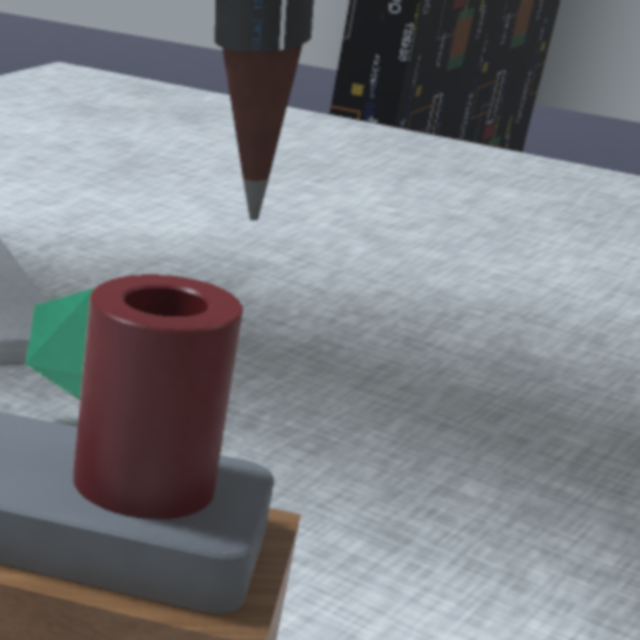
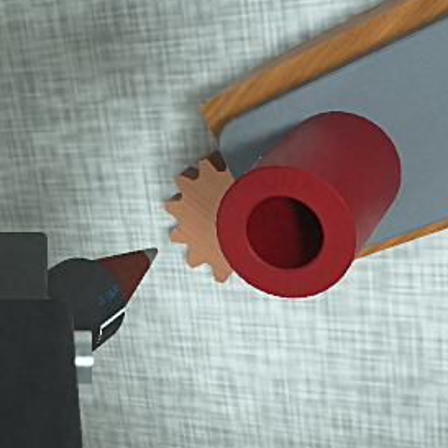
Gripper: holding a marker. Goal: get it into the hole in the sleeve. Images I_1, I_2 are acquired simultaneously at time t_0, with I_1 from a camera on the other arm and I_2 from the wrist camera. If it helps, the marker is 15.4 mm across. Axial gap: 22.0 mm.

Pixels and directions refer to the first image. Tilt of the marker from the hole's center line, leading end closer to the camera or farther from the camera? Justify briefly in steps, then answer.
If it were straight, the marker would be seen about 73° from end-on
It's seen about 68° from end-on
Its rear end leans 73 - 68 = 5° closer to the camera, so its leading end points farther from the camera
Answer: farther

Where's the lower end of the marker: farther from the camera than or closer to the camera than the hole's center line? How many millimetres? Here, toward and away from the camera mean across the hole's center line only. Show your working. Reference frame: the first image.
The first image: leading end at (254, 219), hole at (166, 300)
The second image: leading end at (154, 251), hole at (283, 234)
Let g be the gap along the axis, d the offset away from the first image's camera, and s the offset to the right in the first image
s ≈ 13.6 mm
In the first image it looks 15.6 mm out along the axis: 0.93 g + 0.36 d - 0.01 s = 15.6
In the second image it looks -16.7 mm across the axis (right is positive): 0.95 d - 0.32 s = -16.7
Solving: g = 22.0 mm, d = -13.0 mm
Answer: closer, 13.0 mm
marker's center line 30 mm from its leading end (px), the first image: (262, 48)
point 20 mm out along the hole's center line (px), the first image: (178, 201)
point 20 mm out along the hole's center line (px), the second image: (250, 272)
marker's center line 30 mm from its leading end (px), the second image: (87, 298)
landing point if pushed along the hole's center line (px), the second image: (197, 212)
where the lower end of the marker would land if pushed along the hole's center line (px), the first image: (236, 333)

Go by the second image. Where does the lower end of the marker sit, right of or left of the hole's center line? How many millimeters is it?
left, 18.9 mm

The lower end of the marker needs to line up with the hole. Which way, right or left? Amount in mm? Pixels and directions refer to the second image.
right, 18.9 mm
